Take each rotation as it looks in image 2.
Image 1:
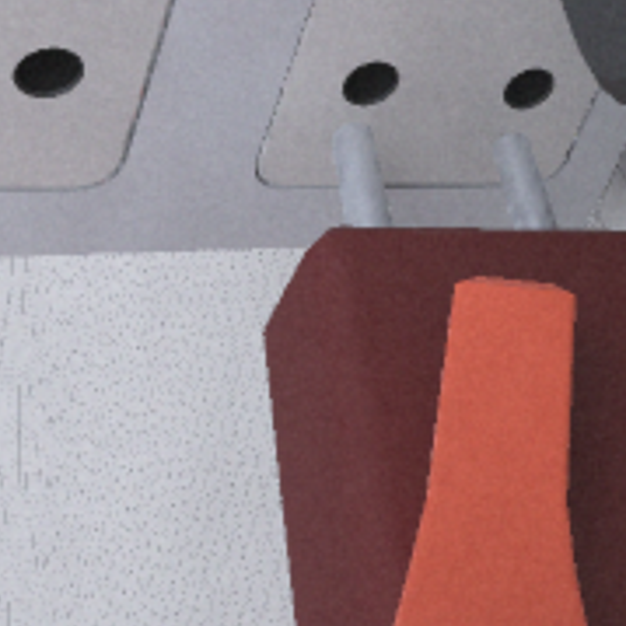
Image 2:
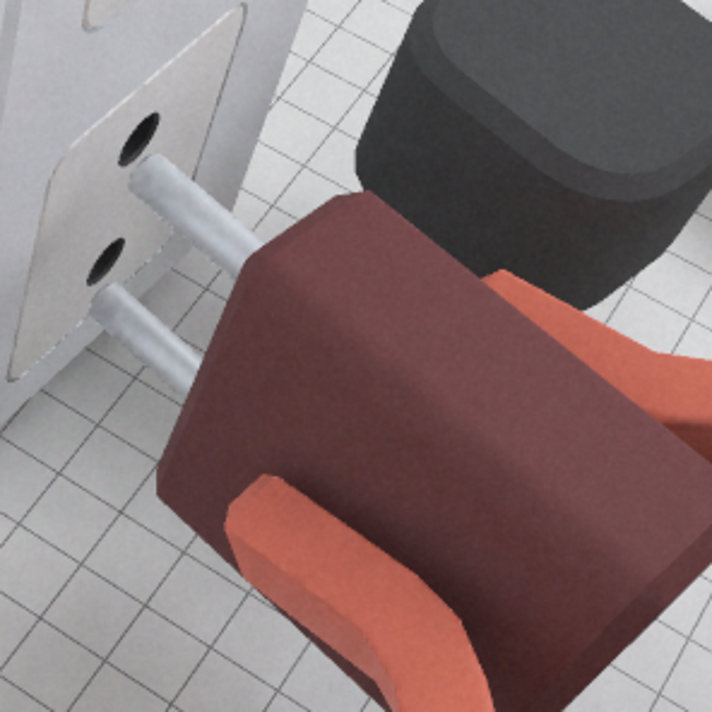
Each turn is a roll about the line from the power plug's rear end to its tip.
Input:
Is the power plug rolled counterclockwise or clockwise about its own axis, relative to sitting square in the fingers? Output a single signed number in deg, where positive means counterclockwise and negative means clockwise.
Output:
-18

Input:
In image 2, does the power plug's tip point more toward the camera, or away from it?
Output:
Away
